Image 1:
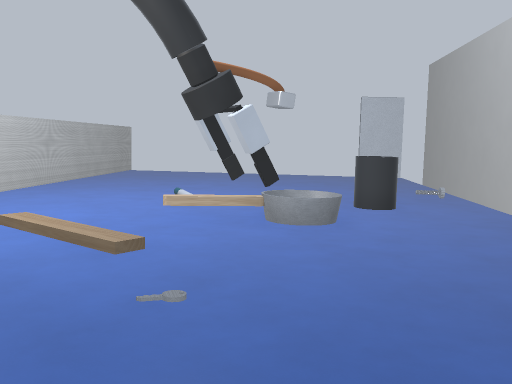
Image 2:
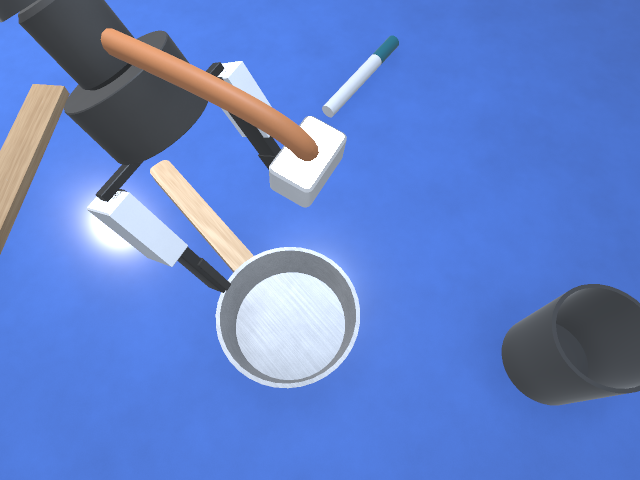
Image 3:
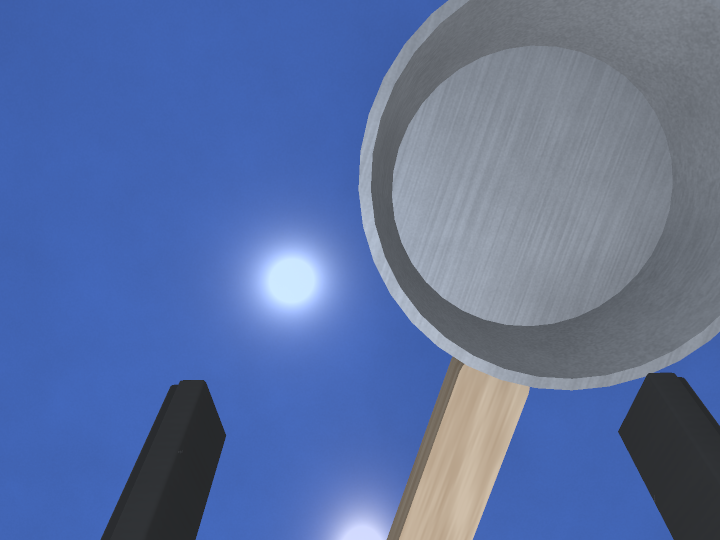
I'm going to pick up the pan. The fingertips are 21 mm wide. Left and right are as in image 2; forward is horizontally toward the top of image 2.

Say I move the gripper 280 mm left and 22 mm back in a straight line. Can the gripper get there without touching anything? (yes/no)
yes
